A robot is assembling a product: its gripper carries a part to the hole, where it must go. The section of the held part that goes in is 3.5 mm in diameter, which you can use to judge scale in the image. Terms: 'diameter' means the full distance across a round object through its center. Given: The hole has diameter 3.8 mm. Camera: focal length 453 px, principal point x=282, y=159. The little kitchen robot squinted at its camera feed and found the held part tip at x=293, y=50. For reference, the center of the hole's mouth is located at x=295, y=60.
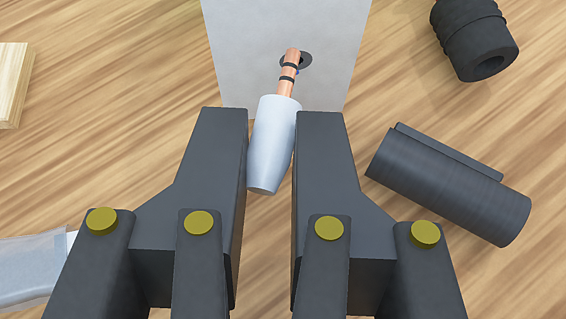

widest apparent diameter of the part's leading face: 10 px
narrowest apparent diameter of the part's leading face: 5 px
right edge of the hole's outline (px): x=303, y=59
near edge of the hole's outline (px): x=295, y=56
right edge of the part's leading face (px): x=299, y=51
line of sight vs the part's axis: 60 degrees
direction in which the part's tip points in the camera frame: [0.21, -0.94, 0.28]
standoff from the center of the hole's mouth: 0.002 m
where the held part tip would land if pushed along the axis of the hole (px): x=293, y=43
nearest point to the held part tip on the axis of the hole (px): x=296, y=67
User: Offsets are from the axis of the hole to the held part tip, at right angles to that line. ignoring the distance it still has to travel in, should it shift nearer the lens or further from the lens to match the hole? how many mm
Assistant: further from the lens, 7 mm
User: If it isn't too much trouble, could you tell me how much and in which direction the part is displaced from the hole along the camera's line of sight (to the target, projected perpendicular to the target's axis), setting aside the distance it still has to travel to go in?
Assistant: 7 mm toward the camera
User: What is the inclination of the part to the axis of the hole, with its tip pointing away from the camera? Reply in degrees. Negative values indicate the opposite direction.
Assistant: -5
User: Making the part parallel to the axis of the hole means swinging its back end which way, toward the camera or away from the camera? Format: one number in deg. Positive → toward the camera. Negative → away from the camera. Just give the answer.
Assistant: 5
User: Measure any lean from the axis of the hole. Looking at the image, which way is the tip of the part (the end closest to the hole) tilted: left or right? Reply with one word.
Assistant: right
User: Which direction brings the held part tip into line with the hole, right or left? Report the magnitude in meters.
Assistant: 0.000 m
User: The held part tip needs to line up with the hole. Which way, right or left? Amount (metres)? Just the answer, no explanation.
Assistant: 0.000 m
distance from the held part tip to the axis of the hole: 0.007 m
